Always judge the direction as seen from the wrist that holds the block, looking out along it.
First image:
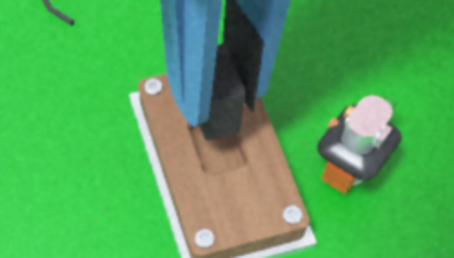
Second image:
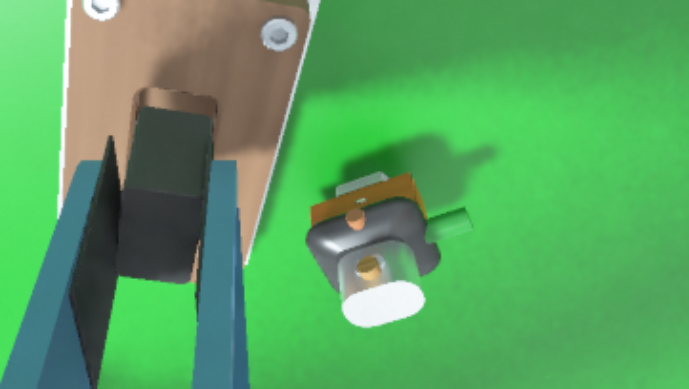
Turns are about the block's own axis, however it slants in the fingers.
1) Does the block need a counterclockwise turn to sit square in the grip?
Yes
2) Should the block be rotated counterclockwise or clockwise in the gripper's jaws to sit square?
Counterclockwise
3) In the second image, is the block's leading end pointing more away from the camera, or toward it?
Away
